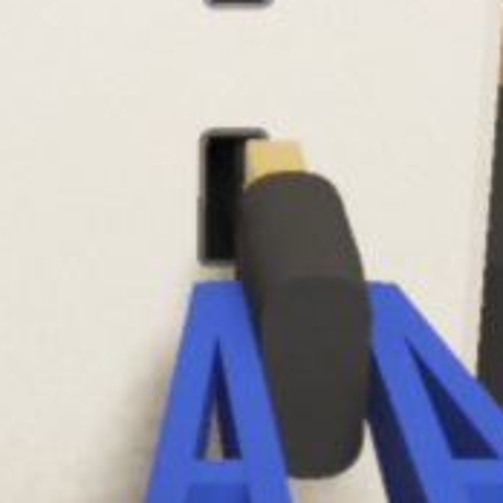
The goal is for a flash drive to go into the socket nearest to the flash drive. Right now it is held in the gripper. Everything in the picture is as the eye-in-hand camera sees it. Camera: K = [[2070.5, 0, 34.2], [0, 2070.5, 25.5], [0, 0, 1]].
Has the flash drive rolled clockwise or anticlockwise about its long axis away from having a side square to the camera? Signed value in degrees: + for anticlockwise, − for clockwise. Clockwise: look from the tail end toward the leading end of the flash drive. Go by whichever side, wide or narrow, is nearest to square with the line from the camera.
-15
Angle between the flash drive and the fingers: 0 degrees
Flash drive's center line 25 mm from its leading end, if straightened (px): (306, 350)
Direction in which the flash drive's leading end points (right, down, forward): [0.00, -0.35, 0.94]
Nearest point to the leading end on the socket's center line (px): (242, 244)
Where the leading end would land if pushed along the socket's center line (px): (259, 158)
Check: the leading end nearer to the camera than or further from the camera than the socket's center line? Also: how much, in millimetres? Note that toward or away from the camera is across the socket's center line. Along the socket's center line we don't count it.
Nearer, 3.3 mm
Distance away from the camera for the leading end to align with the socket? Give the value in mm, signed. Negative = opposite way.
3.3
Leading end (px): (270, 203)
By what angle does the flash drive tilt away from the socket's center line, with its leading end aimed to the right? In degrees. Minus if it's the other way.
0
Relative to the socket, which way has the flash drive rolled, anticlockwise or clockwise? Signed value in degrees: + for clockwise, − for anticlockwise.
0
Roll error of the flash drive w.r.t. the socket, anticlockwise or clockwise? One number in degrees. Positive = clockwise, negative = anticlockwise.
0
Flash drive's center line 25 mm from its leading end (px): (306, 350)
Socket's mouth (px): (232, 198)
